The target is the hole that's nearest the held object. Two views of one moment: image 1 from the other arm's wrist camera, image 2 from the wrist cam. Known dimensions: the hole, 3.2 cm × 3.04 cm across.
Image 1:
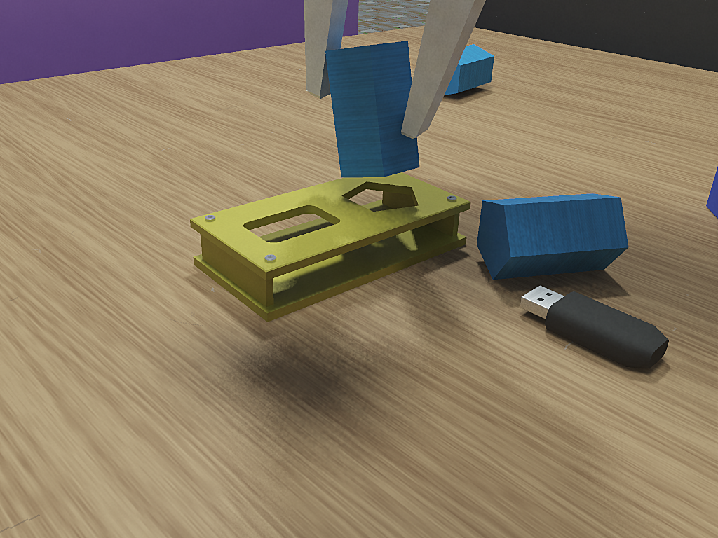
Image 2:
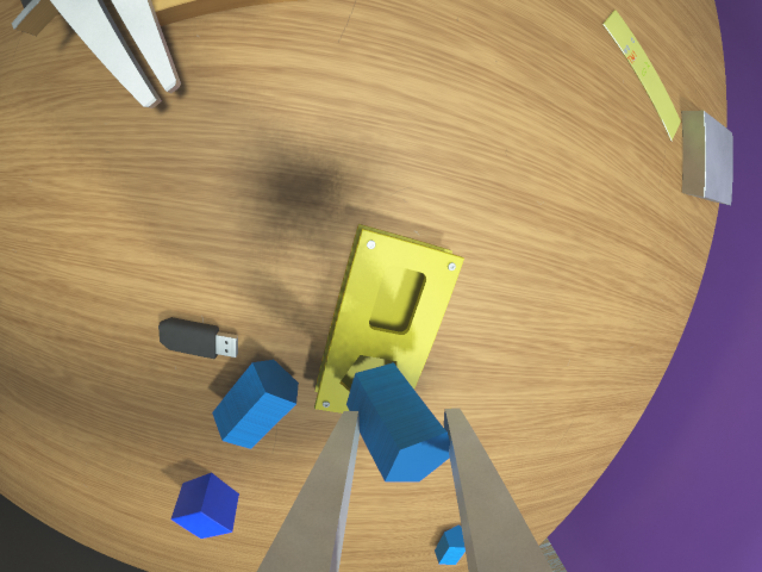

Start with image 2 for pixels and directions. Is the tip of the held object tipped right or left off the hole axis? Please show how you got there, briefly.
Tip at (375, 388)
30 mm back along its center line: (402, 431)
If it were straight, that would be at (386, 430)
The difference has a component of 15.5 px right
At about 2.4 px/mm, that's 15.5 / 2.4 = 6.5 mm
Its tail end leans asin(6.5 / 30) = 13° that way, so its tip points left
=> Left

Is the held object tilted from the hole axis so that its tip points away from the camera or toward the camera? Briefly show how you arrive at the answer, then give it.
Tip at (375, 388)
30 mm back along its center line: (402, 431)
If it were straight, that would be at (386, 430)
The difference has a component of 5.9 px away from the camera
At about 1.62 px/mm, that's 5.9 / 1.62 = 3.6 mm
Its tail end leans asin(3.6 / 30) = 7° that way, so its tip points toward the camera
=> Toward

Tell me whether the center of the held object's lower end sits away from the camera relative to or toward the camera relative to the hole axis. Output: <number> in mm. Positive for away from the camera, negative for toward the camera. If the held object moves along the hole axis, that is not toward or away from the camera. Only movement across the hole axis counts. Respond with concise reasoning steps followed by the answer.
Image 2: tip at (375, 388), hole at (371, 379)
Image 1: tip at (379, 170), hole at (382, 195)
Let g be the gap along the axis, d the offset away from image 2's camera, and s the offset to the right in image 2
s ≈ 1.0 mm
In image 2 it looks 4.7 mm out along the axis: 0.59 g + 0.81 d = 4.7
In image 1 it looks 10.0 mm out along the axis: 0.92 g + 0.36 d + 0.13 s = 10.0
Solving: g = 11.8 mm, d = -2.8 mm
=> -2.8

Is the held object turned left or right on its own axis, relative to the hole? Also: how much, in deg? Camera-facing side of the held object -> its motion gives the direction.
19 degrees left
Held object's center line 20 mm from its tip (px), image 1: (373, 120)
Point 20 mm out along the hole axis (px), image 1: (384, 149)
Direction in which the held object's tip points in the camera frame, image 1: [0.12, 0.95, 0.29]
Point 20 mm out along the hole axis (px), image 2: (377, 403)
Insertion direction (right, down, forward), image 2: [-0.16, -0.31, 0.94]
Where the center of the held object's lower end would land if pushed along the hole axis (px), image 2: (372, 375)
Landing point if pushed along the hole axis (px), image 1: (377, 197)

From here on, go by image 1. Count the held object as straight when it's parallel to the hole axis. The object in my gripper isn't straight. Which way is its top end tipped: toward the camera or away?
Away from the camera.

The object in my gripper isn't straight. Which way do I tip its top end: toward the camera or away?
Toward the camera.
